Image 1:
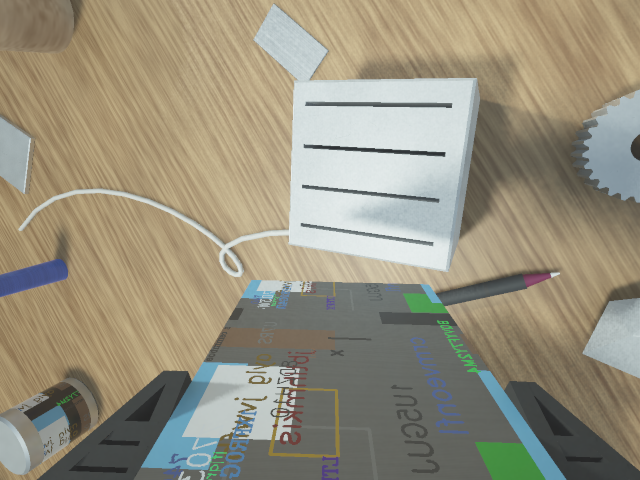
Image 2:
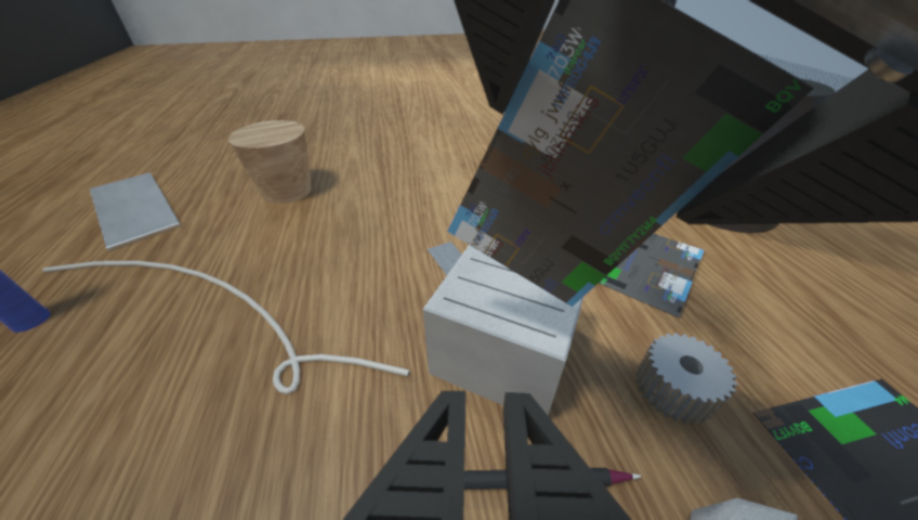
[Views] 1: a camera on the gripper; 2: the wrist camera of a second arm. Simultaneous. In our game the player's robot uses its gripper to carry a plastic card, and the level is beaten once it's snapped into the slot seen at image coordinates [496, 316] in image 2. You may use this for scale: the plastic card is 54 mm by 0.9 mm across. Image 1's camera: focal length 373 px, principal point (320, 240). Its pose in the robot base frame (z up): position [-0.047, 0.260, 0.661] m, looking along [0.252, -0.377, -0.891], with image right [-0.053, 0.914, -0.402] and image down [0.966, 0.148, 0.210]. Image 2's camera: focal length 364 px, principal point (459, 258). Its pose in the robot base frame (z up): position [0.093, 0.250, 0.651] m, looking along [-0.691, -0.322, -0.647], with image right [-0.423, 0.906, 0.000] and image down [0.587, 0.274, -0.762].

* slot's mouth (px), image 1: (362, 233)
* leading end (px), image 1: (339, 283)
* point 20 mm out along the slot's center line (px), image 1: (344, 245)
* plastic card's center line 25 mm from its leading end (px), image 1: (342, 320)
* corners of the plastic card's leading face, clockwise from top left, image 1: (256, 279), (424, 284), (423, 286), (256, 282)
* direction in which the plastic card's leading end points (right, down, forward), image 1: [0.03, -0.25, 0.97]
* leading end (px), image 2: (509, 268)
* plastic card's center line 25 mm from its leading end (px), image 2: (543, 223)
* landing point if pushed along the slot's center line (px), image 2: (501, 331)
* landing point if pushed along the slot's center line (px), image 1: (373, 253)
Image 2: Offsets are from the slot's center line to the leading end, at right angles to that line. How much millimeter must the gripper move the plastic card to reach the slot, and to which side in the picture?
3.0 mm to the left
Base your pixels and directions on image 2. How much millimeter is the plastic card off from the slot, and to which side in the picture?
3.0 mm to the right
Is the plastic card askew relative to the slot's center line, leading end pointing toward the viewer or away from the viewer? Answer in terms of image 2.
away
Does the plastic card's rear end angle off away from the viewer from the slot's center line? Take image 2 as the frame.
no
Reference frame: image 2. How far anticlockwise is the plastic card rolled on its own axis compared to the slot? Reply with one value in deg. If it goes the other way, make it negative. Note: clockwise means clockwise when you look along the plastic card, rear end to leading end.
2
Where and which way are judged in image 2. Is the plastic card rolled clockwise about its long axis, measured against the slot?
no
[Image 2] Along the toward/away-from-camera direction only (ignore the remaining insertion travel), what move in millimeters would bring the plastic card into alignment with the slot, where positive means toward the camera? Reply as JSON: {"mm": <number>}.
{"mm": -8.5}
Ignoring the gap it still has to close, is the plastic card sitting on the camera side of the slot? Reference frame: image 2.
Yes
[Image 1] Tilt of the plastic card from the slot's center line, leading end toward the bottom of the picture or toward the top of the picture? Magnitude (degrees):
1° up
